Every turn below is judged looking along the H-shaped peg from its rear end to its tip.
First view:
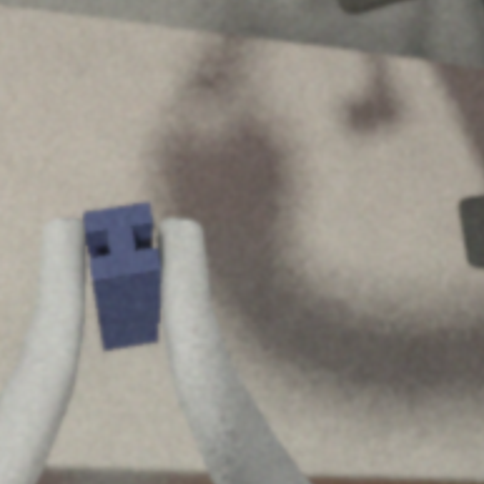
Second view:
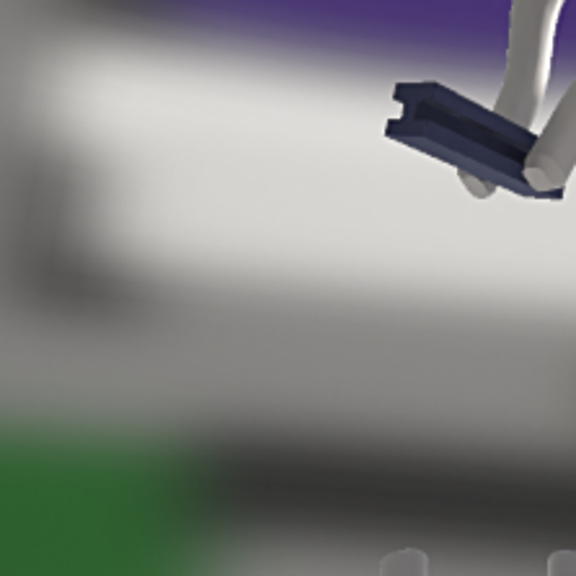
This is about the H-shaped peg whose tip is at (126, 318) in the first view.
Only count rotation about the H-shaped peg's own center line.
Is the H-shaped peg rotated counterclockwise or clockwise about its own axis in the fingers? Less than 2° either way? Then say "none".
counterclockwise

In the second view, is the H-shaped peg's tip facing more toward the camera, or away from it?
toward

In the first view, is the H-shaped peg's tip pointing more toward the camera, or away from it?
away
